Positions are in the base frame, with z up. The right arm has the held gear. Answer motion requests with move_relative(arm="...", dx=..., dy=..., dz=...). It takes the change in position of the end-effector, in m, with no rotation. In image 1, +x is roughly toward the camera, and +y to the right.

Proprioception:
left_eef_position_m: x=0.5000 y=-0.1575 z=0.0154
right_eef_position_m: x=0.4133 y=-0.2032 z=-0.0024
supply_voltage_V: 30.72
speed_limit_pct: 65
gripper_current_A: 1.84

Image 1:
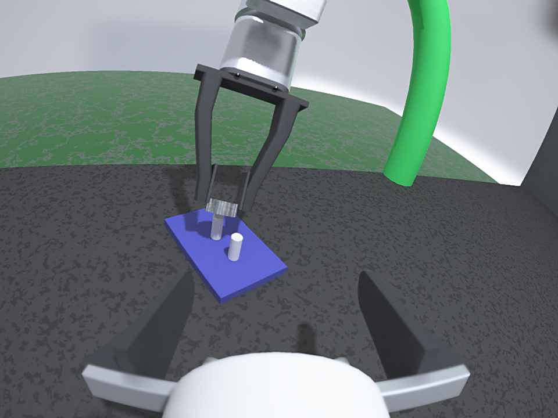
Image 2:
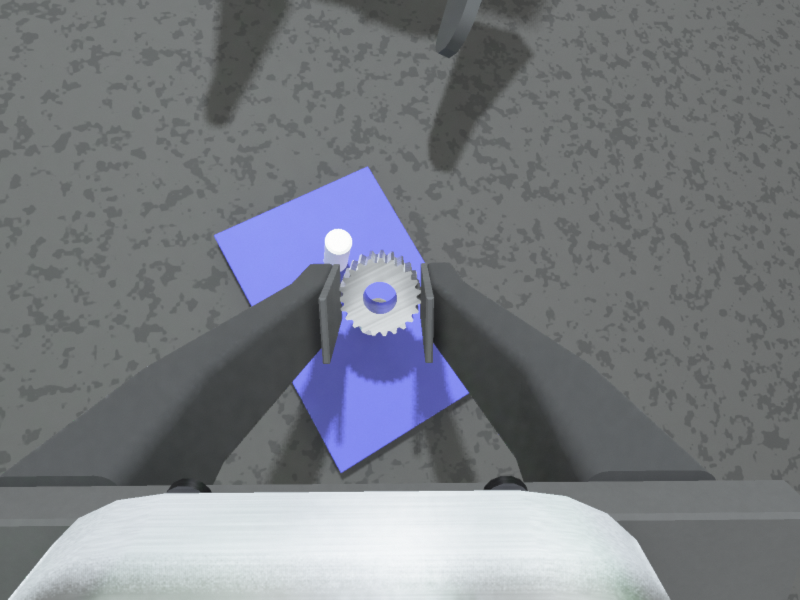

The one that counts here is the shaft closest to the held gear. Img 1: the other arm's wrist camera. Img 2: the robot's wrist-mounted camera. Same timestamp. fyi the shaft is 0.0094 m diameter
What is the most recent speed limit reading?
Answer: 65%
